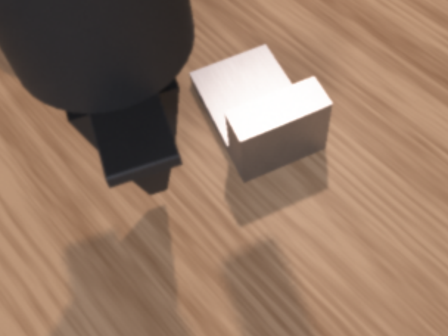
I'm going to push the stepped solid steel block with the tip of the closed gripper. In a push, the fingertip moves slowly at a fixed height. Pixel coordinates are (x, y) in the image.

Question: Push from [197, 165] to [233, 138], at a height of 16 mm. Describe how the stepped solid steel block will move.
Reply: It slides along with almost no turn.
